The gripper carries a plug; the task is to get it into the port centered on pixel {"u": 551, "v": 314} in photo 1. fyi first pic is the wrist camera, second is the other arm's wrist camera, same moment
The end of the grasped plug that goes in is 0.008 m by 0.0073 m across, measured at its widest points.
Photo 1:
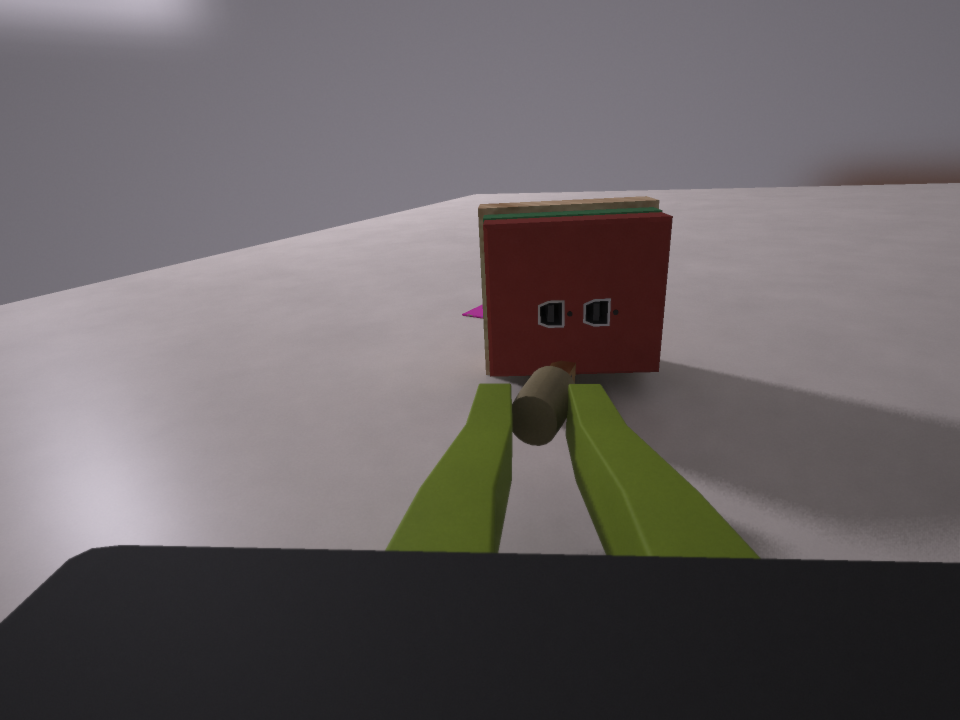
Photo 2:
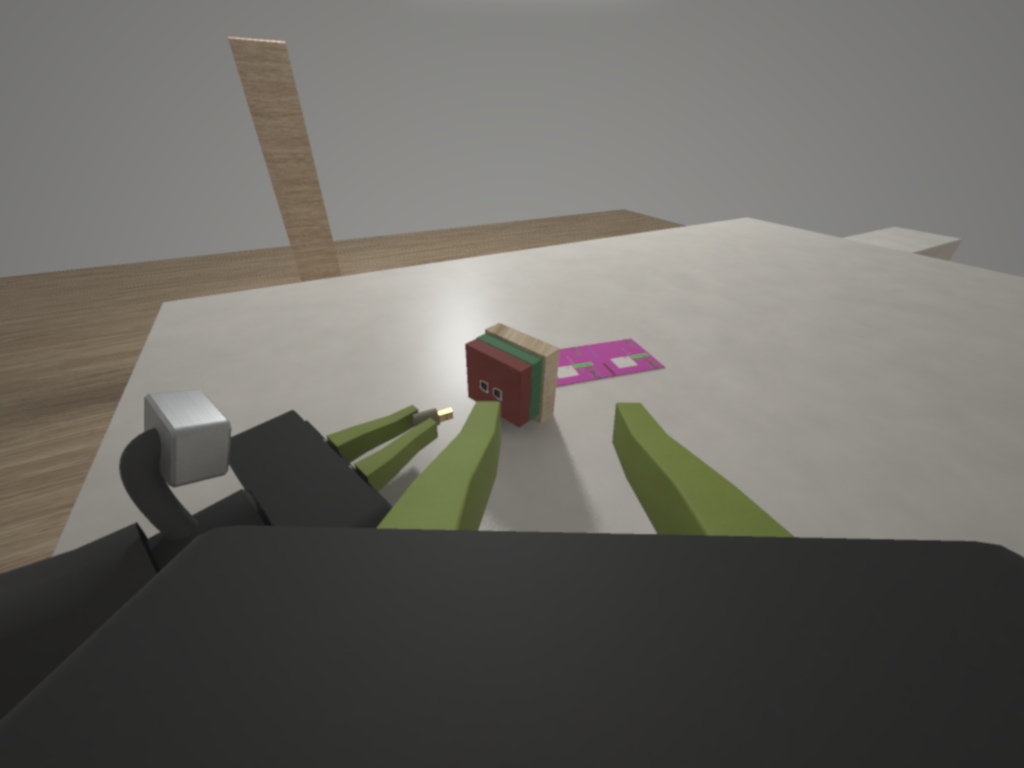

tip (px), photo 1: [563, 372]
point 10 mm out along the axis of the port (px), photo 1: [553, 322]
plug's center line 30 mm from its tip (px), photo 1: [533, 419]
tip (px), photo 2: [451, 412]
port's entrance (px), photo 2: [483, 386]
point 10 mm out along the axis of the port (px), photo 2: [475, 390]
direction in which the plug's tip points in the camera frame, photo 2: [0.89, -0.26, 0.38]
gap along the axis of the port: 37.8 mm
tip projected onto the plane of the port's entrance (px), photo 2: [484, 392]
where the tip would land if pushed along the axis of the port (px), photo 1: [552, 331]
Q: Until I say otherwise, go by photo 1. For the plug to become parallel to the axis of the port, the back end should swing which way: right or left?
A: right
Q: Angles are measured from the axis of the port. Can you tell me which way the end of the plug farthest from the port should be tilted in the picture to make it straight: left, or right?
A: Right
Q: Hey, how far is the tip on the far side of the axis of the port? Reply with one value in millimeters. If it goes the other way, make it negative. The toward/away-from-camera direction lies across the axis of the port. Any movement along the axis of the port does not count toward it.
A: 6.6
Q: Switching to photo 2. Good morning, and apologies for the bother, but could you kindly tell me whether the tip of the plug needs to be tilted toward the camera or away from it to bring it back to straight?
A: Away
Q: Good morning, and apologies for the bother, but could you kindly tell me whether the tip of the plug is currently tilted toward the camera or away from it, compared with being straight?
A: Toward
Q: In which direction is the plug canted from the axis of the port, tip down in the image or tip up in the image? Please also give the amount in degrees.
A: down, 13.9°
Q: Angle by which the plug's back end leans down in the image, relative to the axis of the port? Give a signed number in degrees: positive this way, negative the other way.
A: -13.9
